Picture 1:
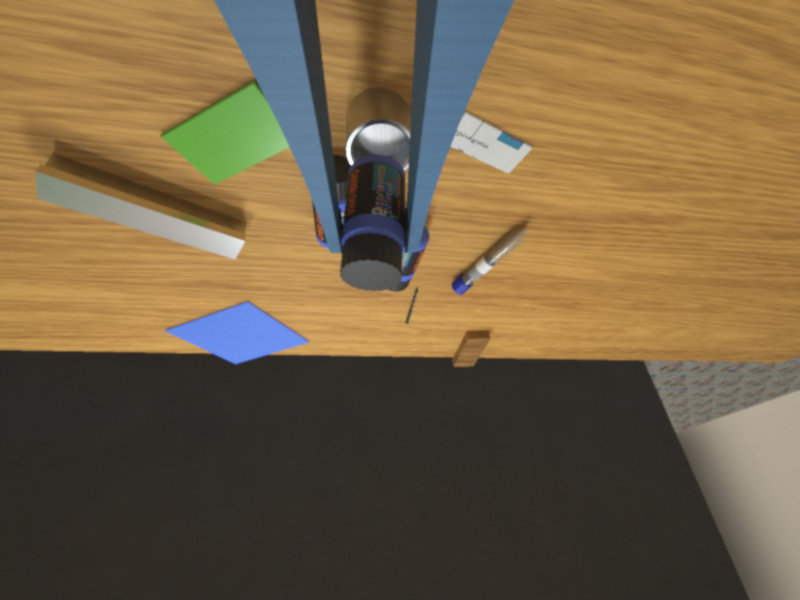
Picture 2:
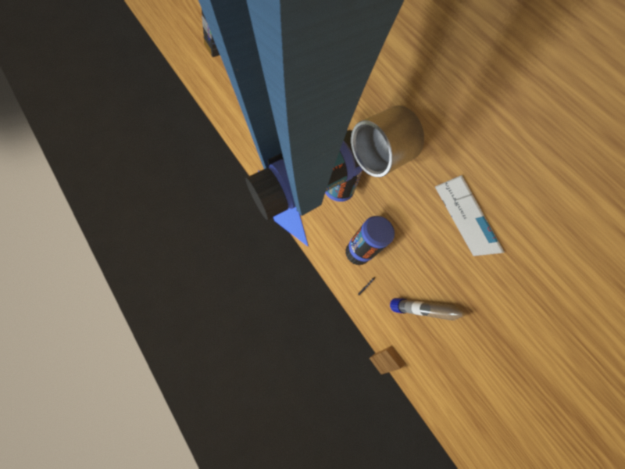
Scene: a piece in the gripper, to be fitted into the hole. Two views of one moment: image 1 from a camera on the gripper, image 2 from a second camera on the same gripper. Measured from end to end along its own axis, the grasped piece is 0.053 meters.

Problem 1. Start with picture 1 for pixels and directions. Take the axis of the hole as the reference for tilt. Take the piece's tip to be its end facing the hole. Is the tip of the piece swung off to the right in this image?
Yes.
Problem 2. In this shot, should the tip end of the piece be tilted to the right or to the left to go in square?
It should be tilted to the left.
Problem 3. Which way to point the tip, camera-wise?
Away from the camera.
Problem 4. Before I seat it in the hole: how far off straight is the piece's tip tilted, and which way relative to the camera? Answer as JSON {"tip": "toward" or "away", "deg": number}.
{"tip": "toward", "deg": 6.2}
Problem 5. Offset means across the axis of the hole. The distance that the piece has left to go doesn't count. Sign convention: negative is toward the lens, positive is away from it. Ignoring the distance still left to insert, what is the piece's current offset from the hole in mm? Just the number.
-2.5
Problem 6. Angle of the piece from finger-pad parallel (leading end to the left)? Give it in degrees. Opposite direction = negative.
-4.5
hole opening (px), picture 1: (381, 152)
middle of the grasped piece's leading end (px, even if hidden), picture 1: (377, 173)
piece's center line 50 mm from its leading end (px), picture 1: (371, 270)
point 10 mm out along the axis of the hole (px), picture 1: (382, 165)
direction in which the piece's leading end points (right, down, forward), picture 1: [0.02, -0.89, 0.45]
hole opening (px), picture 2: (370, 150)
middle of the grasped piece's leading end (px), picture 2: (343, 156)
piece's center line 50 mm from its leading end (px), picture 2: (261, 196)
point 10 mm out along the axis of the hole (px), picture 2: (356, 156)
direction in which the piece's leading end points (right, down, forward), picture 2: [0.86, -0.46, 0.22]
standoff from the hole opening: 0.0178 m
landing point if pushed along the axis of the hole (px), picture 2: (368, 144)
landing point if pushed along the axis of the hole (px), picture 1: (375, 147)
